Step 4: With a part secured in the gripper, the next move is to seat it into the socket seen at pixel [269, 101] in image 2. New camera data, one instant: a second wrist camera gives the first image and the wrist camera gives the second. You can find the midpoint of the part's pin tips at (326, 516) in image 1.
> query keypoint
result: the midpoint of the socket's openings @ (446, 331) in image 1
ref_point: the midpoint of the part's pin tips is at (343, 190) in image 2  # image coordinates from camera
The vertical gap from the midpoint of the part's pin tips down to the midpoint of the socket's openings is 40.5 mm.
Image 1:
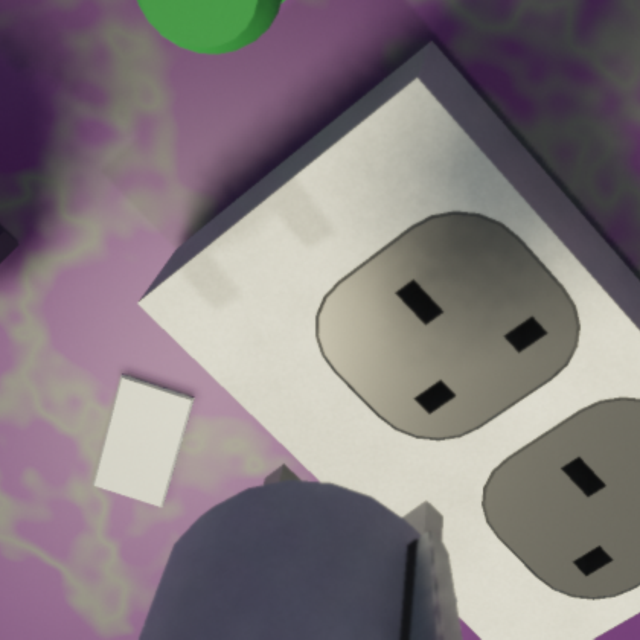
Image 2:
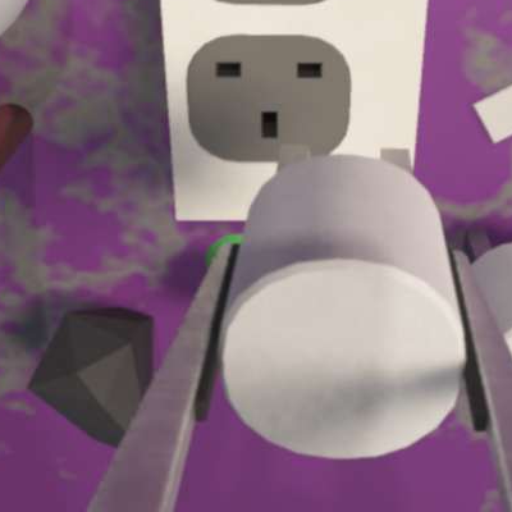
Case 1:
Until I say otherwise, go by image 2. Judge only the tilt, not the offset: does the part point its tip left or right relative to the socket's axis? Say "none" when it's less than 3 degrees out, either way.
right
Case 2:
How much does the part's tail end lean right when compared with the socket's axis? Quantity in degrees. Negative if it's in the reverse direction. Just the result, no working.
-4
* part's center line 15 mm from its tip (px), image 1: (313, 582)
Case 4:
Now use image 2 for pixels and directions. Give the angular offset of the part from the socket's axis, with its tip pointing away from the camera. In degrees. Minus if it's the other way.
2
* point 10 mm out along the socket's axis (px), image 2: (268, 118)
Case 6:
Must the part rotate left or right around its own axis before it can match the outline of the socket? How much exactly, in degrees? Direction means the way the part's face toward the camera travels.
0 degrees
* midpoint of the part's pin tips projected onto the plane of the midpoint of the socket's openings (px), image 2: (334, 107)
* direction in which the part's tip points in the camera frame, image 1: [0.00, -0.36, 0.93]
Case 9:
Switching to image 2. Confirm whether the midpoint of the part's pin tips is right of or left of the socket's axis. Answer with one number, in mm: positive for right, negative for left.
18.1
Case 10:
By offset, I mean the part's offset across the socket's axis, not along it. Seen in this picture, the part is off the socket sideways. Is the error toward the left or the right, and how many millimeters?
Toward the right, 18.1 mm
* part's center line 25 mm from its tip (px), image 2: (342, 260)
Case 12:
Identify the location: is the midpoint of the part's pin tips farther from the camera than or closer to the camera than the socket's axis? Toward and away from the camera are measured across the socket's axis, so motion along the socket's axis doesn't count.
farther
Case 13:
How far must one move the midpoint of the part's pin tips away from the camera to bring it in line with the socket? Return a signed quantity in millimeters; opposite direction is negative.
-2.3
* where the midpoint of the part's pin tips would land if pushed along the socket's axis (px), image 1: (367, 376)
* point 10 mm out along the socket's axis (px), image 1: (441, 359)
